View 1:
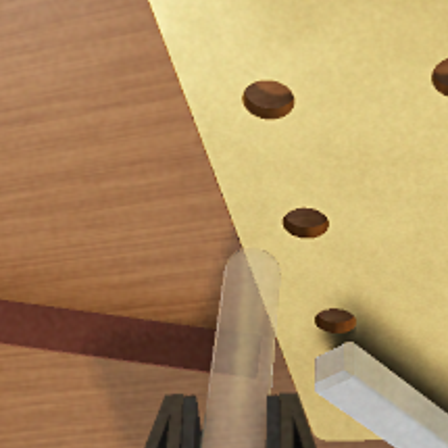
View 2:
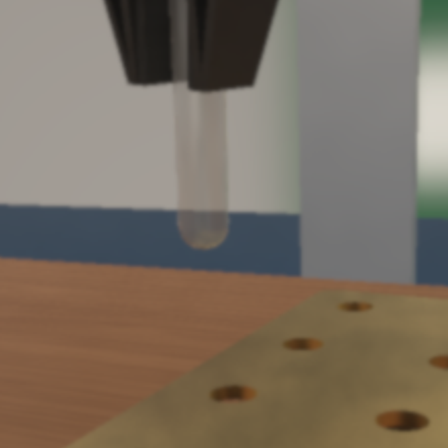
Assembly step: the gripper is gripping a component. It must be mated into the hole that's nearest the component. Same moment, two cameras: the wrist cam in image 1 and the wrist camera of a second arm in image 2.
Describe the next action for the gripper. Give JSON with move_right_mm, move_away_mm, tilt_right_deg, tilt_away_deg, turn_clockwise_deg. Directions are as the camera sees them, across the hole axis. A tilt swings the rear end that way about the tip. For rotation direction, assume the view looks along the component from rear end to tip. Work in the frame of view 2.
{"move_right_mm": 4.2, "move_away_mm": 4.9, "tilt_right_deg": -1, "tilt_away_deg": 0, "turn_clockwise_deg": 0}
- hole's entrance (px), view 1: (268, 100)
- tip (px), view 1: (254, 253)
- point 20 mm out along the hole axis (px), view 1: (258, 181)
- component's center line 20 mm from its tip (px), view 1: (242, 360)
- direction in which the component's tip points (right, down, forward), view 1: [0.09, -0.68, 0.72]
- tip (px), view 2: (204, 247)
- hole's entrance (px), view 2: (233, 393)
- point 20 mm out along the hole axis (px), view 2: (229, 292)
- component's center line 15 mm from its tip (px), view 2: (201, 162)
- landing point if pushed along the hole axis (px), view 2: (211, 404)
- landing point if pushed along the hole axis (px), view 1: (269, 126)
